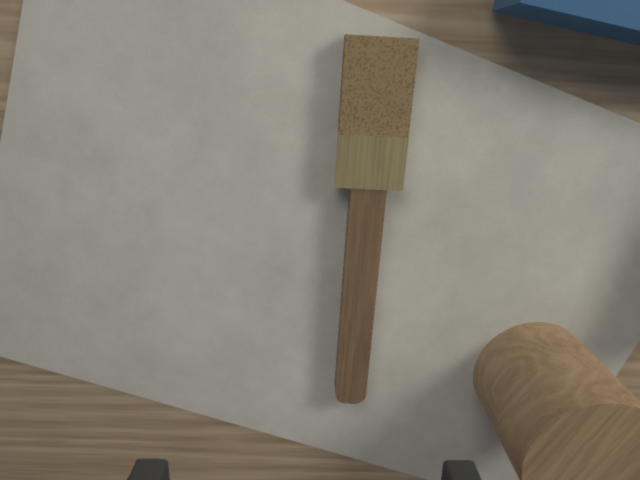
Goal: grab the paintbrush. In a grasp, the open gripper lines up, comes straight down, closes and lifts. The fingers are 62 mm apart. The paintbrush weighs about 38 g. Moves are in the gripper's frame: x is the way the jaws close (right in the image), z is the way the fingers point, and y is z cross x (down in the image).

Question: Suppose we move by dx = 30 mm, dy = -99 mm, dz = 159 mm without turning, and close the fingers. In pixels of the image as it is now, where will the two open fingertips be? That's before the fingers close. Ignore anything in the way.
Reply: (309, 39) and (442, 42)

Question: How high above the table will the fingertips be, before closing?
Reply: 7 mm

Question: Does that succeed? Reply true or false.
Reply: true
